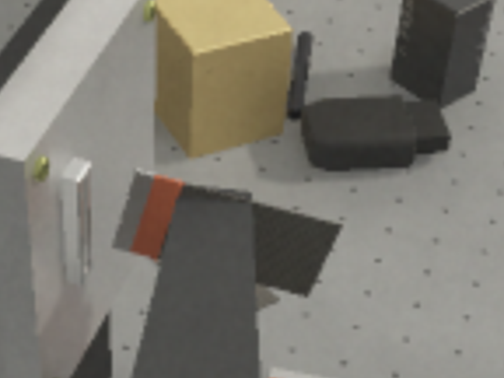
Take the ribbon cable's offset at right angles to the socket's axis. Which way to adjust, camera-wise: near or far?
Near.
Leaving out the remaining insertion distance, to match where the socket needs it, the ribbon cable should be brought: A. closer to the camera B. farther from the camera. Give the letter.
A
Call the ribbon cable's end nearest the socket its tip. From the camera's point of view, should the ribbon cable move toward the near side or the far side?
Toward the near side.
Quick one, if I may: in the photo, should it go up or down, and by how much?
Down, 5.1 mm
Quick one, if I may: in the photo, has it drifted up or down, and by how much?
Up, 5.1 mm
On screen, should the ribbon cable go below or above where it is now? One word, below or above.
below
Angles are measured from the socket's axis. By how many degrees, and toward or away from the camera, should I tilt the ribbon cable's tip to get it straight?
20.8 degrees, away from the camera.
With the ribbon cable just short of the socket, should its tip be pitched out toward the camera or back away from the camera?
Back away from the camera
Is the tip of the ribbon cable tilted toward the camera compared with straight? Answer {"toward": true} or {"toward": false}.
{"toward": true}
